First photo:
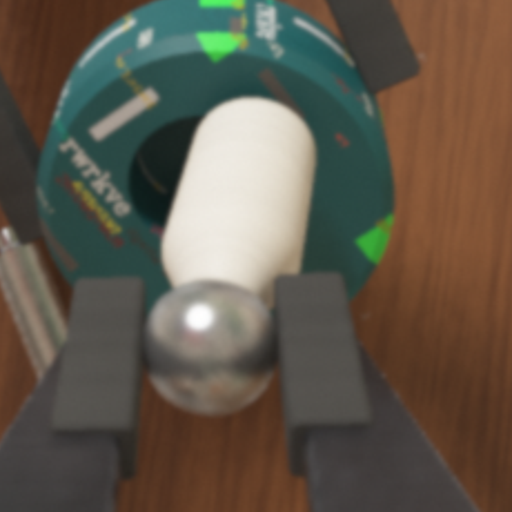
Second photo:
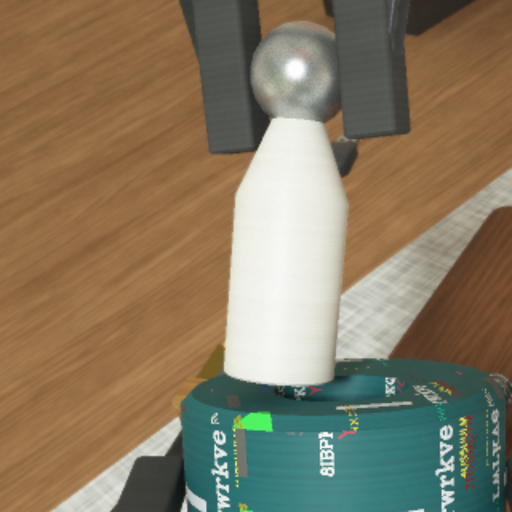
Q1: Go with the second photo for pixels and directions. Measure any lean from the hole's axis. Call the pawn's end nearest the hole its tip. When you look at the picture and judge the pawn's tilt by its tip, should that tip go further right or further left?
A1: The tip should go further right.
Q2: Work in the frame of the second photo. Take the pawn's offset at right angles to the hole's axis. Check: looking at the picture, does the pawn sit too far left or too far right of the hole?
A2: Too far left
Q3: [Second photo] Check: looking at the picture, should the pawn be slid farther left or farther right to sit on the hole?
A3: Farther right
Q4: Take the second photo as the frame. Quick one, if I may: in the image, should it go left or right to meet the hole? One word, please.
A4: right
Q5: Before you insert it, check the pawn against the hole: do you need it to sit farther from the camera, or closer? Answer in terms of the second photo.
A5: Farther
